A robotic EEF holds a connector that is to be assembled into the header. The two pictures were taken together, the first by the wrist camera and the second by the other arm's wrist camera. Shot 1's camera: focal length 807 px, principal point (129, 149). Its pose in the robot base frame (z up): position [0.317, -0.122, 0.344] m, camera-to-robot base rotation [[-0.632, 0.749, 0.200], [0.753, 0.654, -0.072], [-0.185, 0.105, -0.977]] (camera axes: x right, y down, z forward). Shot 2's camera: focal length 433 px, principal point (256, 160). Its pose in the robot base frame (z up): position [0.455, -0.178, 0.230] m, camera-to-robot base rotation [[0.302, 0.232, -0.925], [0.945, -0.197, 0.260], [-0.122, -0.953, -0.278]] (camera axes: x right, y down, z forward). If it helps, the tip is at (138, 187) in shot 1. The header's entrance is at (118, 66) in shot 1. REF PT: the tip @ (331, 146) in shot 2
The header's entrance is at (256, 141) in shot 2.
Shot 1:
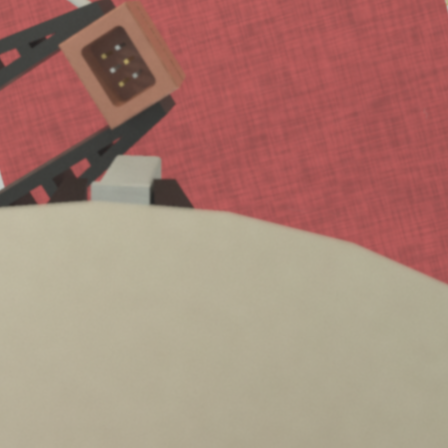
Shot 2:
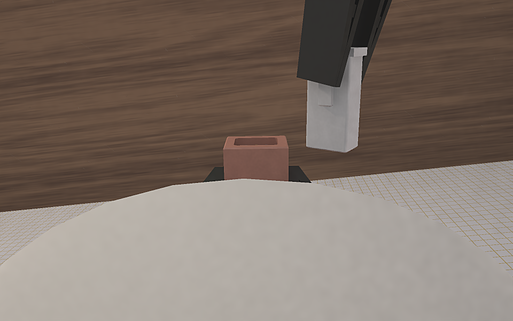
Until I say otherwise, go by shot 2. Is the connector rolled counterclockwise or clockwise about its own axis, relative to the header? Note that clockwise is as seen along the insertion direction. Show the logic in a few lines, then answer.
Across its tip, its midline runs from (312, 144) to (352, 149)
Matched to the header, that would run from (309, 147) to (353, 146)
So it's rolled about 33° clockwise
Answer: clockwise
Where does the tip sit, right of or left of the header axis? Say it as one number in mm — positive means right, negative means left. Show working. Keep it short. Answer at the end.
Tip at (331, 146), header at (256, 141)
Gap along the axis ≈ 0.2 mm
Pushed straight in, it lands at (331, 147)
Its miss has a component of 75.6 px right
Scale that way ≈ 3.54 px/mm
Offset = 75.6 / 3.54 = 21.4 mm
Answer: 21.4
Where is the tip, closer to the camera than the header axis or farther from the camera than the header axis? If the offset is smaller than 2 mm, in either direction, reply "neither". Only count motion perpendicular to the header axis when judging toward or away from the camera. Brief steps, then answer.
Tip at (331, 146), header at (256, 141)
Gap along the axis ≈ 0.2 mm
Pushed straight in, it lands at (331, 147)
Its miss has a component of 6.2 px closer to the camera
Scale that way ≈ 0.85 px/mm
Offset = 6.2 / 0.85 = 7.3 mm
Answer: closer
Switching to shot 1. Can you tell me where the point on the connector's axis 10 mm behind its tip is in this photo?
(131, 201)
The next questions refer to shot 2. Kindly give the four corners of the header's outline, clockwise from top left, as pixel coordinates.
(235, 138), (277, 137), (278, 144), (233, 145)
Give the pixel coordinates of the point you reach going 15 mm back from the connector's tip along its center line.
(333, 91)
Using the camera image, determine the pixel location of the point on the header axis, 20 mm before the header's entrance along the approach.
(254, 72)
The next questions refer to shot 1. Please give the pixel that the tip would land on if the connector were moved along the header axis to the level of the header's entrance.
(138, 186)
